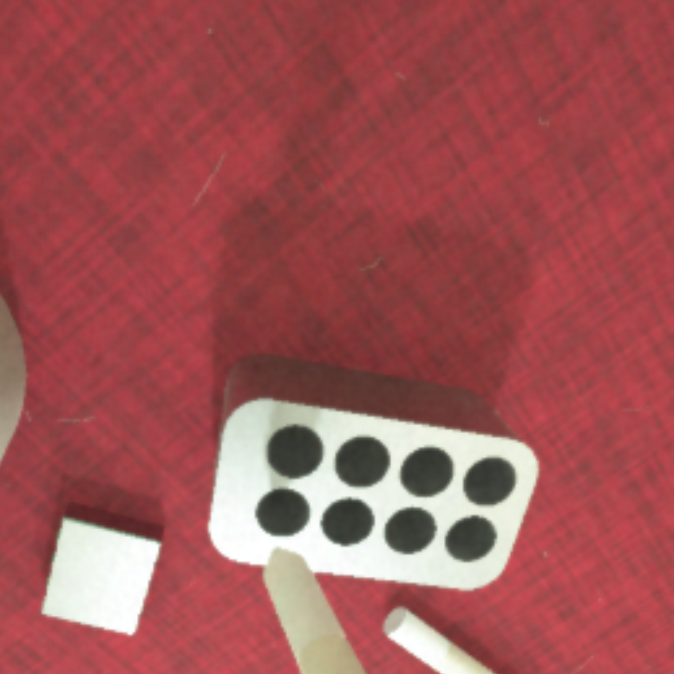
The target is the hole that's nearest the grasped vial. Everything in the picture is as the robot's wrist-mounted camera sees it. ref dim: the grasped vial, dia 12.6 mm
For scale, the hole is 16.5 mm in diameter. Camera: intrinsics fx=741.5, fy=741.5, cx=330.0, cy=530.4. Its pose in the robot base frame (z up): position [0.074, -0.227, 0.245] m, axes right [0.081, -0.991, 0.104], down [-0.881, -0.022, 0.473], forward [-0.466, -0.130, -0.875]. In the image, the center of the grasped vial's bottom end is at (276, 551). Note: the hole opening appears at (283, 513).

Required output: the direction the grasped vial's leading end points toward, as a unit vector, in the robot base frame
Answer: [-0.01, 0.18, -0.98]
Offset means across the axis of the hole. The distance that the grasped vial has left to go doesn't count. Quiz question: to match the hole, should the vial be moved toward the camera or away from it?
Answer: Toward it
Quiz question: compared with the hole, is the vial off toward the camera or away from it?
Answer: Away from it
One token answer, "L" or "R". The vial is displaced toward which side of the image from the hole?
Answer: L
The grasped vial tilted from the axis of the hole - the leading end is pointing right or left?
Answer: left
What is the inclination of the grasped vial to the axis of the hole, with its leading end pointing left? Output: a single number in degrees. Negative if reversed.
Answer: 11
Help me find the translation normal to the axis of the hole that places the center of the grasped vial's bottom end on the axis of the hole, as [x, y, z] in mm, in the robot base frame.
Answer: [5.4, -2.2, 0.0]
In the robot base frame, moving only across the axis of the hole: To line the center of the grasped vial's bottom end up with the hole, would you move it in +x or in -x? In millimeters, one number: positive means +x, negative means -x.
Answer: 5
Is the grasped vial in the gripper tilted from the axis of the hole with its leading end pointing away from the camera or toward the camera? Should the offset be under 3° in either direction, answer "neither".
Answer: neither
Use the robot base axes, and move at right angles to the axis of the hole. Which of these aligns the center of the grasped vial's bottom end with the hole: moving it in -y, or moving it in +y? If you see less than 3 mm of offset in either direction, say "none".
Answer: none
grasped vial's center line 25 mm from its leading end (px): (298, 598)
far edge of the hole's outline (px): (285, 537)
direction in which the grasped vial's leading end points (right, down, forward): [-0.28, -0.46, 0.84]
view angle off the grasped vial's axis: 32°
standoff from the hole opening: 13 mm
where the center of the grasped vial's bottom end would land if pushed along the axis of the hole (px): (274, 529)
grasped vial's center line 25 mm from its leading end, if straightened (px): (280, 600)
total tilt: 11°
